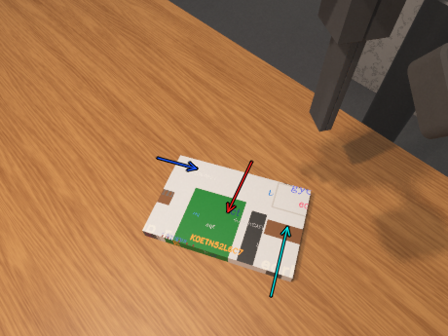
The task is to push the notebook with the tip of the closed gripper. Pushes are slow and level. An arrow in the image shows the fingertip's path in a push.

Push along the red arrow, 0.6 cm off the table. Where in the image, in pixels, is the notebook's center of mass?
[230, 212]

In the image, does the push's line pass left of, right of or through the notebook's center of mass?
Through it

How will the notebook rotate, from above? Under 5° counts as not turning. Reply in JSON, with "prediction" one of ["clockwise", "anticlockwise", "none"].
{"prediction": "none"}
